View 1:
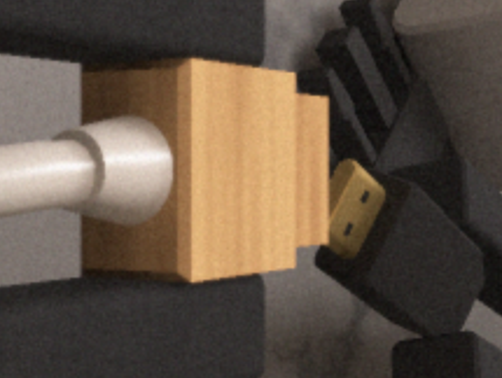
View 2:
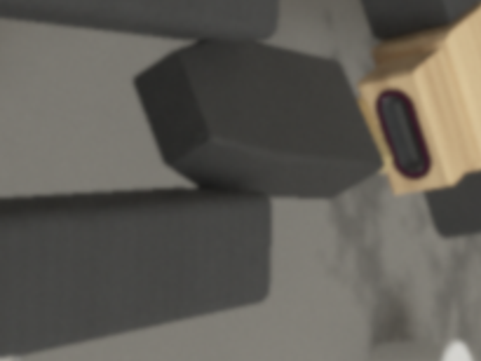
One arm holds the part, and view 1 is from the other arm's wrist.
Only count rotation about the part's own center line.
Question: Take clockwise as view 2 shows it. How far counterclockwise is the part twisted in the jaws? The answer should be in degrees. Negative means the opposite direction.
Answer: 30.0
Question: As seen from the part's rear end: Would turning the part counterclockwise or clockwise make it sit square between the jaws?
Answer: clockwise
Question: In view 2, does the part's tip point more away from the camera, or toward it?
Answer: away
